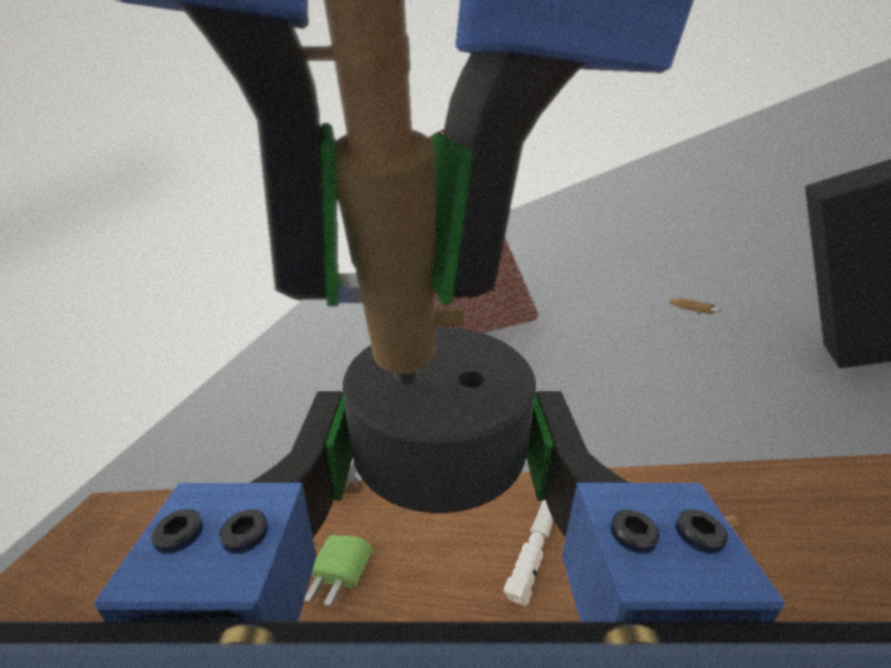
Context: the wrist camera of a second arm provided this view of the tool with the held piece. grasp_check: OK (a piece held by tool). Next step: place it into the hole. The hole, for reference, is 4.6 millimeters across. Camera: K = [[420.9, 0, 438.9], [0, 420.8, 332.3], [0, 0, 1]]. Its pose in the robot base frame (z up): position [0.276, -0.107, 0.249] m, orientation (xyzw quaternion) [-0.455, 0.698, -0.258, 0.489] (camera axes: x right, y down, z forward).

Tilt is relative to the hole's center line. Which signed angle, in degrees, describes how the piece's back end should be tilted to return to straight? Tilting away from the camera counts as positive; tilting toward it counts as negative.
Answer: +19°
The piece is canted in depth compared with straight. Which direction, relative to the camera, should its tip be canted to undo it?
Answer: Toward the camera
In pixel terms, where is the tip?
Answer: [407, 375]
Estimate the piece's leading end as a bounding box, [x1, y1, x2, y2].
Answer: [396, 367, 418, 384]
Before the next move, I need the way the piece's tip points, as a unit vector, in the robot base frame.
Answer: [0.43, 0.35, -0.83]
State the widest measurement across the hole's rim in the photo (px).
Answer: 27
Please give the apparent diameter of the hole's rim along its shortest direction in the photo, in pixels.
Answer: 16
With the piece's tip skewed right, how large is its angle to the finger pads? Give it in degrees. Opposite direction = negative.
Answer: +10
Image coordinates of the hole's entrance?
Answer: [471, 378]
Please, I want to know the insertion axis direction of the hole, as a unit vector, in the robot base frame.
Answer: [0.13, 0.43, -0.89]
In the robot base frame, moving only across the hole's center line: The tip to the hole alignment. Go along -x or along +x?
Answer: +x
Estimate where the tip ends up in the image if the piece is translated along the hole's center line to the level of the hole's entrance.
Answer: [407, 387]
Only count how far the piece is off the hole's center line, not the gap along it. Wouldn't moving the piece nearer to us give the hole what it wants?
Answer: No
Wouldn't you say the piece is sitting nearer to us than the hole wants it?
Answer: Yes
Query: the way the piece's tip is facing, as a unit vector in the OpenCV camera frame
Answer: [0.01, 0.66, 0.75]
